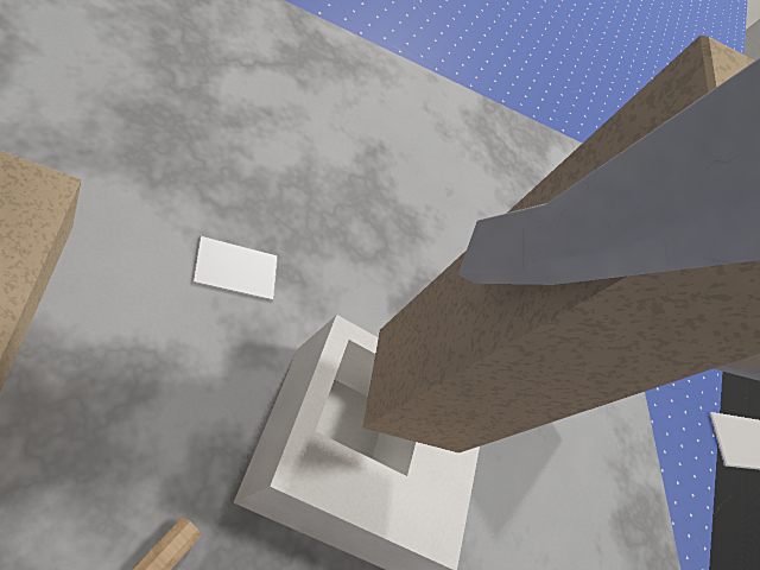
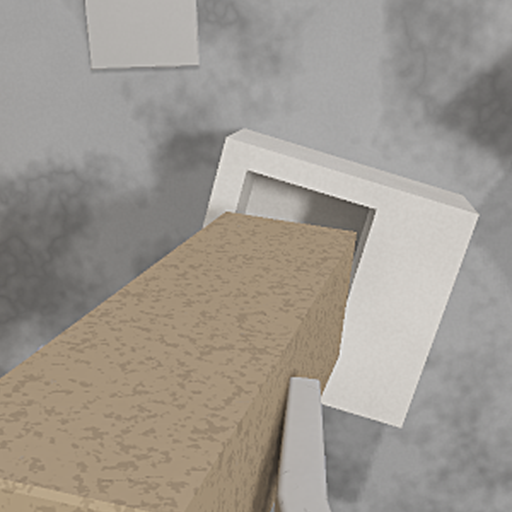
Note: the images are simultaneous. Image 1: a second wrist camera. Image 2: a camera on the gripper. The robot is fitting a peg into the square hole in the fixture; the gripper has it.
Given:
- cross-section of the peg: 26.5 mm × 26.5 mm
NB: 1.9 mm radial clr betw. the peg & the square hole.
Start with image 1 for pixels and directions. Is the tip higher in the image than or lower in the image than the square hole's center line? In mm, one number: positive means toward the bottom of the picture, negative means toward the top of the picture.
+1
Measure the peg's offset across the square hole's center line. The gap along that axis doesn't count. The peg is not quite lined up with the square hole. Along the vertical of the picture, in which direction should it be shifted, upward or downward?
Upward
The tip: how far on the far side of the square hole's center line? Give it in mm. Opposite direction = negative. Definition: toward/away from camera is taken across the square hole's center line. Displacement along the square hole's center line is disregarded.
-1
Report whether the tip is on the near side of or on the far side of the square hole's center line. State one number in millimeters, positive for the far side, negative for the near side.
-1
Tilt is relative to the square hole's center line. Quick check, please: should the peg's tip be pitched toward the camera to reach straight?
Yes
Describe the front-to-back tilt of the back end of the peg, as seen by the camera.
Leaning toward the camera
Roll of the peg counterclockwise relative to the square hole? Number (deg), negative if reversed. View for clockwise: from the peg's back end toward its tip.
+10
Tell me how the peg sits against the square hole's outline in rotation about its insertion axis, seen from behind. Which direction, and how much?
Counterclockwise, 10 degrees
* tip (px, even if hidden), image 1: (417, 390)
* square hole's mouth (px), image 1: (377, 405)
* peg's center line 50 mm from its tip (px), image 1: (526, 326)
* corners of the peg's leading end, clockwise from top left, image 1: (380, 333), (464, 359), (455, 450), (364, 426)
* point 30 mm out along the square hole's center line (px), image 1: (434, 375)
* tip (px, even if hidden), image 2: (284, 284)
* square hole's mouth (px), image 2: (292, 253)
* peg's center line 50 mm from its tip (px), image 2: (211, 379)
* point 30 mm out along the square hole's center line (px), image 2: (281, 284)
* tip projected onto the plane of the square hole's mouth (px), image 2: (292, 261)
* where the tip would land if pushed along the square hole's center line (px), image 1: (376, 412)
